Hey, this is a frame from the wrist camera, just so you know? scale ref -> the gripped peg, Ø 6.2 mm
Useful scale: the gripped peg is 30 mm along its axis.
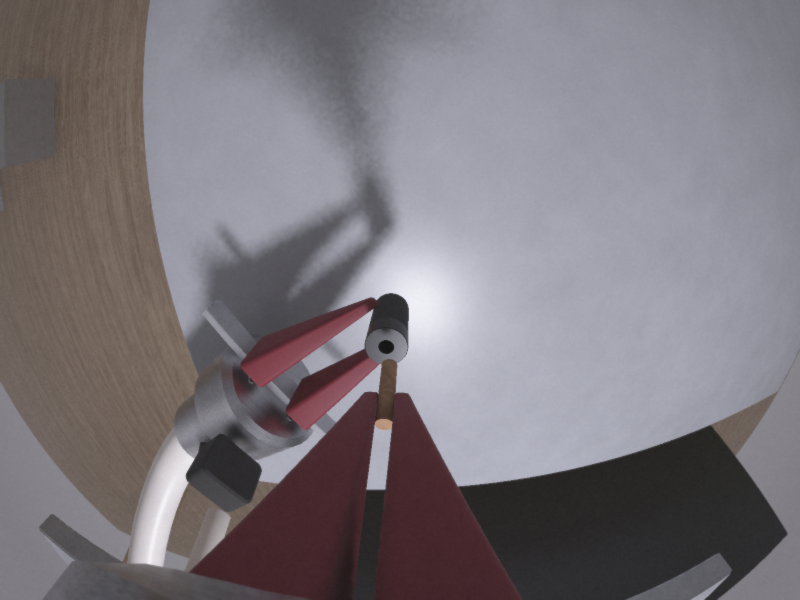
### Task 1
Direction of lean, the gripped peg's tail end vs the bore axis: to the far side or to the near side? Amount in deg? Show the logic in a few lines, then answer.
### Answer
If it were straight, the gripped peg would be seen about 33° from end-on
It's seen about 42° from end-on
Its tail end leans 42 - 33 = 9° to the far side, so its tip points to the near side
=> Far side, 9 degrees

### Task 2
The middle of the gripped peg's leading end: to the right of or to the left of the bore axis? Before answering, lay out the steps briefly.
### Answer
Tip at x=389, y=364, bore at x=386, y=347
Gap along the axis ≈ 14.1 mm
Pushed straight in, it lands at x=391, y=347
Its miss has a component of 5.2 px right
Scale that way ≈ 2.31 px/mm
Offset = 5.2 / 2.31 = 2.3 mm
=> Right

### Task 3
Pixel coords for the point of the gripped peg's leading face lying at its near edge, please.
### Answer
x=390, y=359

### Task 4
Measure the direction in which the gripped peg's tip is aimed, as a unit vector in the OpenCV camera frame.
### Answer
[0.03, -0.50, 0.86]

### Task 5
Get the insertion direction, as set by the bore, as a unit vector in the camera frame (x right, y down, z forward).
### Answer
[0.03, -0.36, 0.93]

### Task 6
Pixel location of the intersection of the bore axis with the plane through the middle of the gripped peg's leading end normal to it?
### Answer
x=383, y=364
